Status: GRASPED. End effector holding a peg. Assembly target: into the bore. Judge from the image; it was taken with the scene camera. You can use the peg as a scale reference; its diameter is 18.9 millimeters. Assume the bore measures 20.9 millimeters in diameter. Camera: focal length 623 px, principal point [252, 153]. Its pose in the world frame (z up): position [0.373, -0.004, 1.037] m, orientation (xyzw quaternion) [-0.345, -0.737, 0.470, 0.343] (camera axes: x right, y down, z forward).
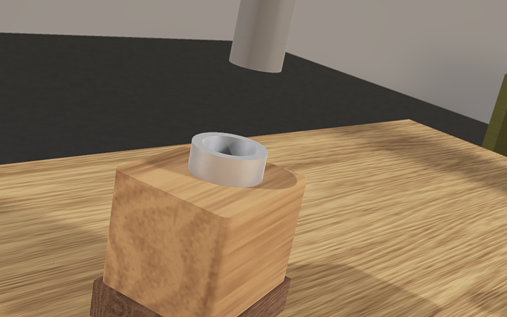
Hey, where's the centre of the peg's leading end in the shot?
[255, 65]

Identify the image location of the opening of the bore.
[230, 145]

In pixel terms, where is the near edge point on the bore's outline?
[228, 154]

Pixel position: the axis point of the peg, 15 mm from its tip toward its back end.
[263, 23]

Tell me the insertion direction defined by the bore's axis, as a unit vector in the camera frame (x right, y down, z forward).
[-0.18, 0.93, 0.32]

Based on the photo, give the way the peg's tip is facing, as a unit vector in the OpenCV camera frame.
[-0.20, 0.93, 0.30]

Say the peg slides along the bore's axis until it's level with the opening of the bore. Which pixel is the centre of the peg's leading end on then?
[240, 146]

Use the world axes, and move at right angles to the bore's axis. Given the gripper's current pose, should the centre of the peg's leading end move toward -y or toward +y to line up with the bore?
-y

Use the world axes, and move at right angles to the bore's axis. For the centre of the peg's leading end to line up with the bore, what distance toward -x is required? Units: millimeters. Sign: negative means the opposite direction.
-2.6

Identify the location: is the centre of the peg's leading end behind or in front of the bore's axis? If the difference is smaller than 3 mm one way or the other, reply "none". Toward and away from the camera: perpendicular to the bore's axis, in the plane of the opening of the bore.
none

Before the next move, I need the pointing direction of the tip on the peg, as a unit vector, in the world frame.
[0.03, 0.00, -1.00]

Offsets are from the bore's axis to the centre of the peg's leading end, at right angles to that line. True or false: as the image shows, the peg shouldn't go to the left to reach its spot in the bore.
False

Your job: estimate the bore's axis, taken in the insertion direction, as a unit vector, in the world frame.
[0.00, 0.00, -1.00]

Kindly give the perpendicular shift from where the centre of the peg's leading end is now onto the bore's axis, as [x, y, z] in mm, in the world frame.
[2.6, -2.7, 0.0]
